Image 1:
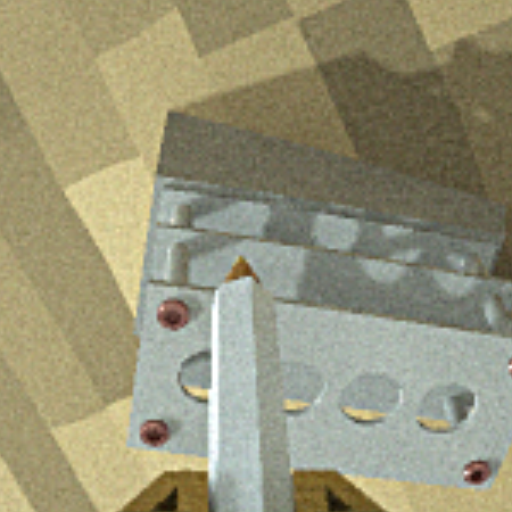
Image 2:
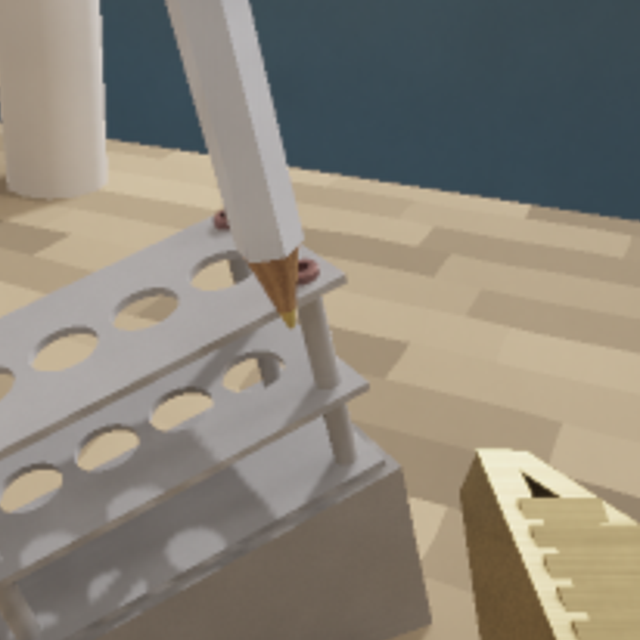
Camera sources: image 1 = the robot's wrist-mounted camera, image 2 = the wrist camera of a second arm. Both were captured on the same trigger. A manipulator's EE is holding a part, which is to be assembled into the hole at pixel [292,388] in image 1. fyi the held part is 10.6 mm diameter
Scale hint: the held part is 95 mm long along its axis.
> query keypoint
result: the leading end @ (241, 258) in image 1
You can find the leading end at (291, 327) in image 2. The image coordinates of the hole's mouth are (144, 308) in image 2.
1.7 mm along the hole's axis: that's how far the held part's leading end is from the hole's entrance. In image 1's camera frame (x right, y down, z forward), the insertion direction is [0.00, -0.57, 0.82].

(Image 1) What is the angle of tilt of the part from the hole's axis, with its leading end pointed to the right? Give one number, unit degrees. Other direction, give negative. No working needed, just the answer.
0

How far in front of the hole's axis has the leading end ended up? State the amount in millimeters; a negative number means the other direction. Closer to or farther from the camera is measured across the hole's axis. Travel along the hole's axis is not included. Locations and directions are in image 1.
31.1

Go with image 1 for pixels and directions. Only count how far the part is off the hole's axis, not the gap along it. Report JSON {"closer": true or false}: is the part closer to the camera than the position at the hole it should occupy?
{"closer": true}

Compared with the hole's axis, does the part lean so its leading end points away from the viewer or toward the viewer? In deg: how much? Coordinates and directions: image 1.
0°

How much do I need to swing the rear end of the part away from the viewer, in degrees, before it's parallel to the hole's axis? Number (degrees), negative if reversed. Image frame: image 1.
0
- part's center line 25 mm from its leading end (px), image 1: (244, 333)
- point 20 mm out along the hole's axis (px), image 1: (299, 453)
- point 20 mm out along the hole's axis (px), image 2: (110, 215)
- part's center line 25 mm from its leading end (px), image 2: (256, 193)
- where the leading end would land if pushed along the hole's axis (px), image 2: (293, 335)
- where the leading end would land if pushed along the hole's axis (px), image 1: (240, 254)

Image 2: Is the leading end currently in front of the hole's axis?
yes

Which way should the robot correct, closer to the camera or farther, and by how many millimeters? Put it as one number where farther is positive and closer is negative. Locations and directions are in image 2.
+22.2 mm
